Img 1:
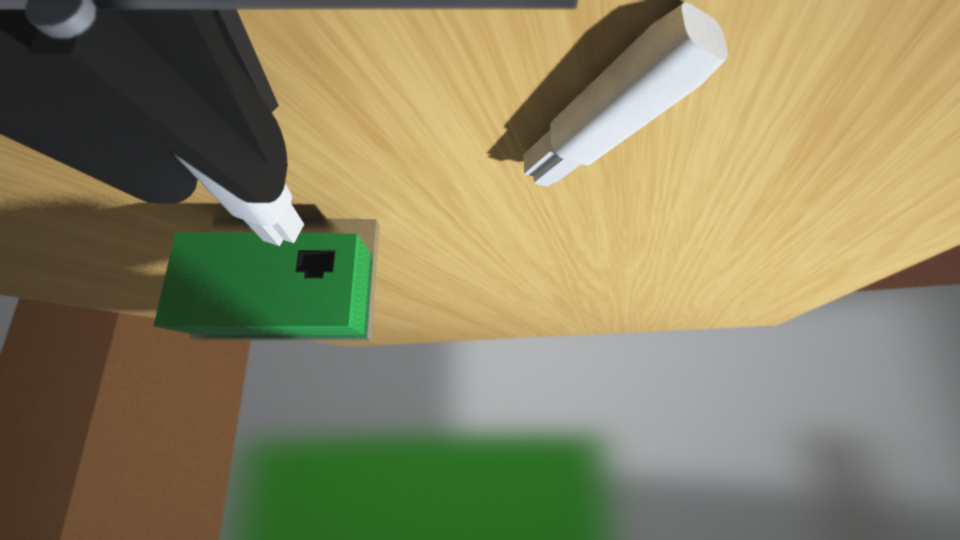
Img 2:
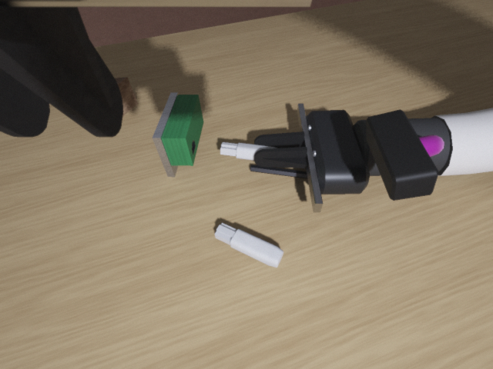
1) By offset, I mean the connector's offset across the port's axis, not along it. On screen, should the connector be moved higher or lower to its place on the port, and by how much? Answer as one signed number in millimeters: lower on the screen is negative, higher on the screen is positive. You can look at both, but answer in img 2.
+0.6 mm
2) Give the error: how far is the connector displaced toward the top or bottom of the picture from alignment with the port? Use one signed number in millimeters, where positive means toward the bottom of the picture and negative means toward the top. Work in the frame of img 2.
+0.6 mm
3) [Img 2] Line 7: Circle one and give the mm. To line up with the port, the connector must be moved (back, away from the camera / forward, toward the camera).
Forward, toward the camera, 1.9 mm
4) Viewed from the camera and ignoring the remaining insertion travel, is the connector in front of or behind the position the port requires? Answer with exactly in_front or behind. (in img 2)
behind
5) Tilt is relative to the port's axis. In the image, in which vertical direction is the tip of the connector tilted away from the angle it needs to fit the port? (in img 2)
Up
